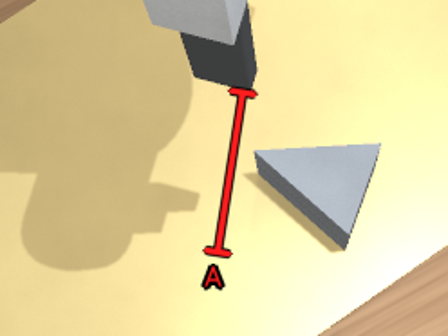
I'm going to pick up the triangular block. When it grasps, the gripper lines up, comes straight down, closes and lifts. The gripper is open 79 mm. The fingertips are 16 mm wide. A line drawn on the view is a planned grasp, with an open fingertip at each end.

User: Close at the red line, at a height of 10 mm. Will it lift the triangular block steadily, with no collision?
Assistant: No
